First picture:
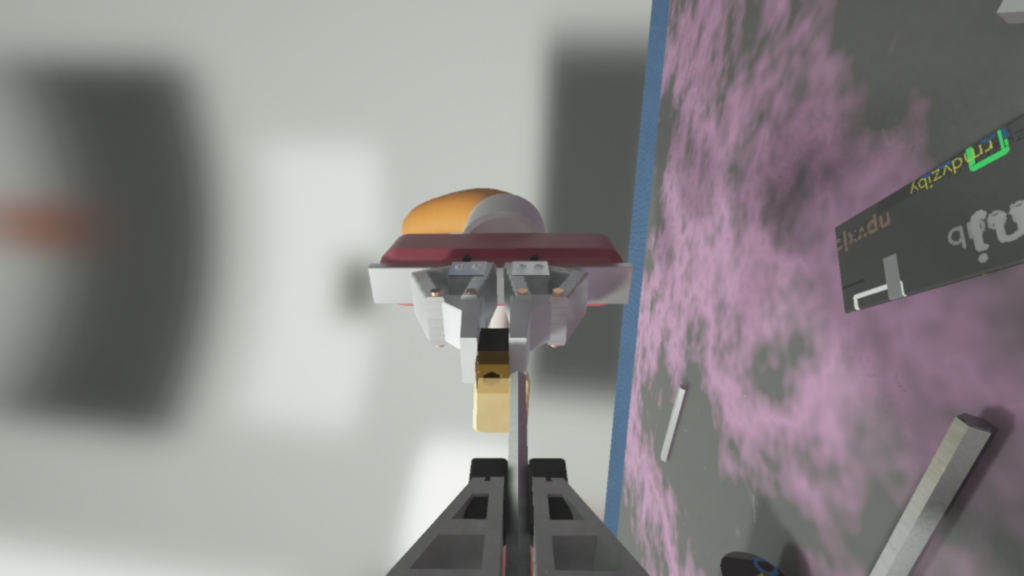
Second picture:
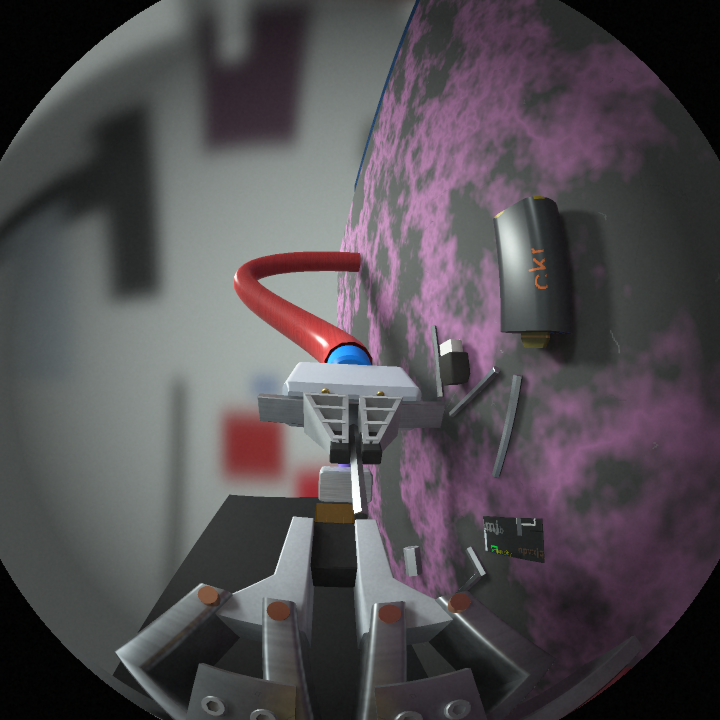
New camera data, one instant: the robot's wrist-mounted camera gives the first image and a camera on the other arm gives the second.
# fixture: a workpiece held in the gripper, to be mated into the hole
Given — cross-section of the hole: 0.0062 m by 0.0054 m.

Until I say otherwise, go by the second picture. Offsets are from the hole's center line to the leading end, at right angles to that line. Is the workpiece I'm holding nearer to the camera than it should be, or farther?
It's farther than it should be.
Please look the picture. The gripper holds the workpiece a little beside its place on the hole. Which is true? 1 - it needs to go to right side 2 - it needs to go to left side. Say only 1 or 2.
2
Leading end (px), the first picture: (518, 377)
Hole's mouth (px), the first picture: (492, 379)
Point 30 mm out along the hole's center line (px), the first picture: (486, 448)
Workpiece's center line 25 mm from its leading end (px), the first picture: (518, 433)
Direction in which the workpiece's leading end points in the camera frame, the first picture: [0.01, -0.43, 0.90]
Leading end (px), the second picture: (360, 517)
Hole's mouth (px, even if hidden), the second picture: (334, 516)
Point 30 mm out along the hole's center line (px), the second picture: (336, 464)
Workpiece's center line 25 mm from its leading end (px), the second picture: (357, 473)
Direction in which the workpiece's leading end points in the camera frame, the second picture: [0.06, 0.24, -0.97]
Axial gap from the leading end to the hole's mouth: 2.5 mm
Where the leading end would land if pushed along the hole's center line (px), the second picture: (361, 522)
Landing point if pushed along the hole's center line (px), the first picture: (518, 372)
